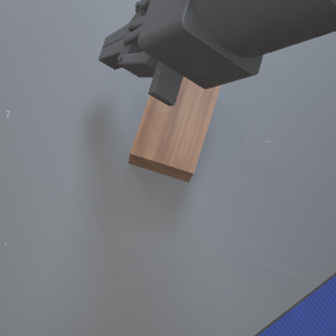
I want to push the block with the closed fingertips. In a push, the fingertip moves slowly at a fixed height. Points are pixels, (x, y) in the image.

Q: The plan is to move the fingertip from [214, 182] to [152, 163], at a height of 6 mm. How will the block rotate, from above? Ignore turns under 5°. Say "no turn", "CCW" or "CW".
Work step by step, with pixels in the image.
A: In the image, it goes mostly left.
The center of mass is at [174, 123]. Projected to the push's height, it's at [173, 127].
The push's line passes below the center of mass.
Pushing left, below the center of mass, turns it clockwise.
Answer: CW
